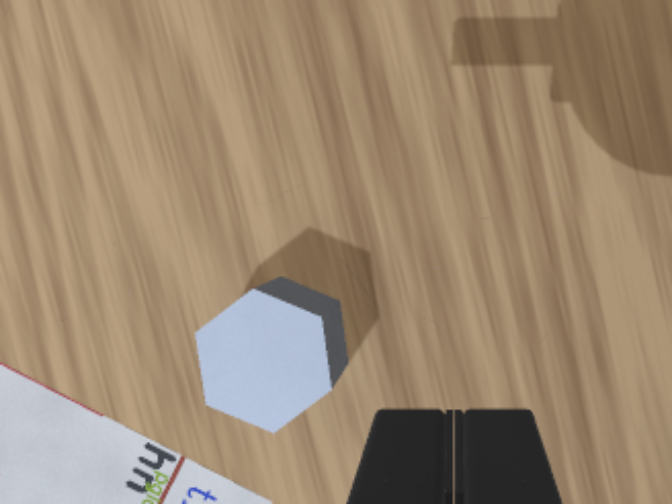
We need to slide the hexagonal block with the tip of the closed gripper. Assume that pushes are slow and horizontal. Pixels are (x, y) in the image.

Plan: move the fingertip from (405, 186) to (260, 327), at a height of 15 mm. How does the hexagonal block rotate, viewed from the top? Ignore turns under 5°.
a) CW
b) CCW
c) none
b
